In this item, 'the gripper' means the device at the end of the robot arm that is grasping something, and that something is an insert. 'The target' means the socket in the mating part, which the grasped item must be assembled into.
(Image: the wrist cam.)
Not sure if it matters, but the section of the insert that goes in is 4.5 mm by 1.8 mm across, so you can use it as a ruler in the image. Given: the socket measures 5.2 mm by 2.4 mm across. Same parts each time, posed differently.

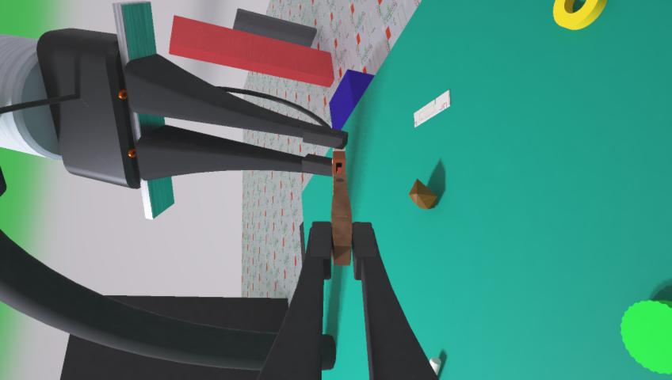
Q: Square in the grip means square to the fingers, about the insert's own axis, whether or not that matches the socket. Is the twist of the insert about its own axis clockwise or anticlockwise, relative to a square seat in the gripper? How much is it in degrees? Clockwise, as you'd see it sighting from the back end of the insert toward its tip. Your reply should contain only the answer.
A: 0°

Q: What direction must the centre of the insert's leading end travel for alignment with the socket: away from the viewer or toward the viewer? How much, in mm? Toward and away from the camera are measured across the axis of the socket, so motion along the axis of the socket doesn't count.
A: 0 mm

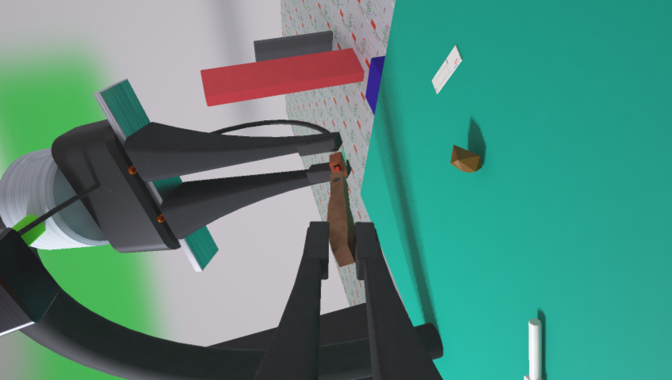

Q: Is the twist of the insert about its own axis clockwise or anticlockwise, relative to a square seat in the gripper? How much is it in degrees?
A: Anticlockwise, 21°

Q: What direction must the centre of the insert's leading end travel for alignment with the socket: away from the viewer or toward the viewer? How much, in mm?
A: 0 mm

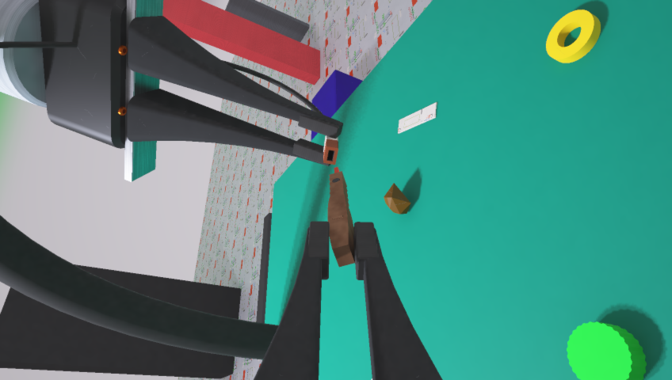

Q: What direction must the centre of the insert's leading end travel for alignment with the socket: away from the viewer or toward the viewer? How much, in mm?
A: Toward, 3 mm

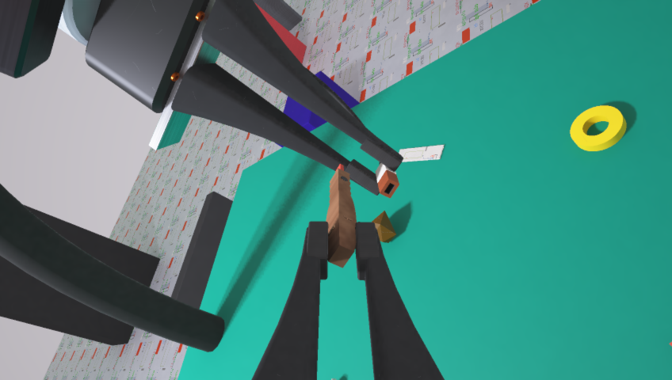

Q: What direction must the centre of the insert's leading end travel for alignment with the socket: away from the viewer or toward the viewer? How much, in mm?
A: Away, 15 mm

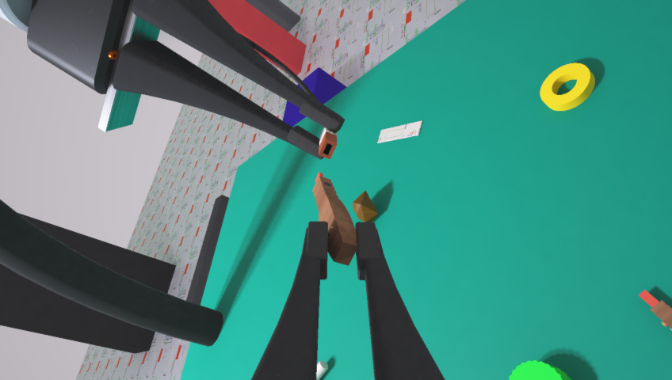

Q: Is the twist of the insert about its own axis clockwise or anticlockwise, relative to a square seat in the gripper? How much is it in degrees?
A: Clockwise, 22°

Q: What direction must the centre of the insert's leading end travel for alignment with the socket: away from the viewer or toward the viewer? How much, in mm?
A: Toward, 11 mm

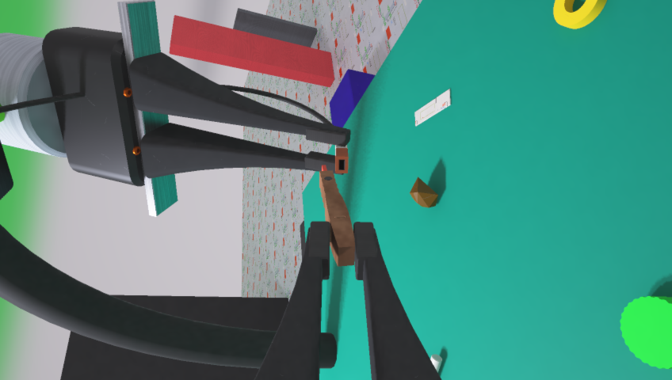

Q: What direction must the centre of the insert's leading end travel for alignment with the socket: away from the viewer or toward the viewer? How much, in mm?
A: Away, 1 mm

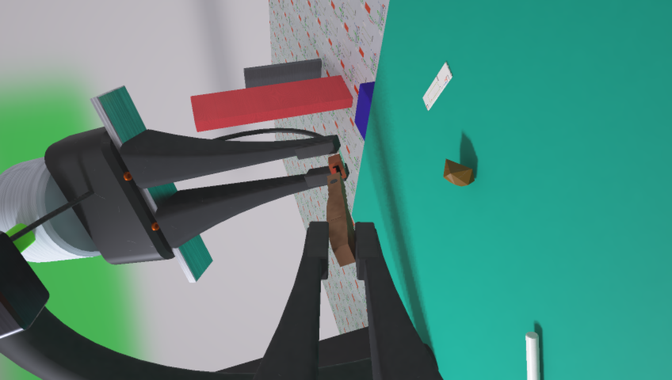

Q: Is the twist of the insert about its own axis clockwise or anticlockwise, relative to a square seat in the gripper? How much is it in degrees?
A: Anticlockwise, 22°

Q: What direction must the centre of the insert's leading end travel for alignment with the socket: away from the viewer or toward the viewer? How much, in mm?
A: 0 mm

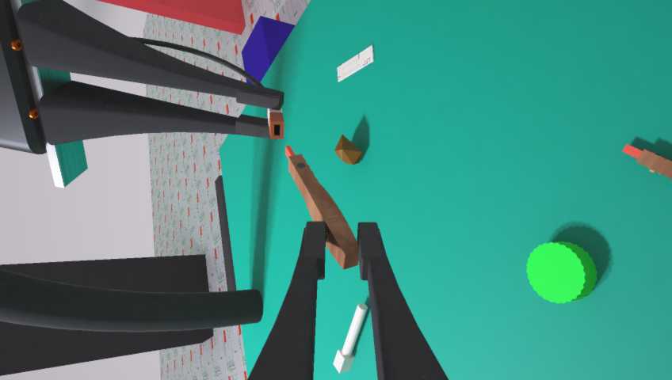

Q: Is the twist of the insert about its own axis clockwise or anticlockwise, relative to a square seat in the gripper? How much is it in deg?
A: Clockwise, 3°

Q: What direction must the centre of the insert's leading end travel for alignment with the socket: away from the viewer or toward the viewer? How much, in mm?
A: Toward, 3 mm
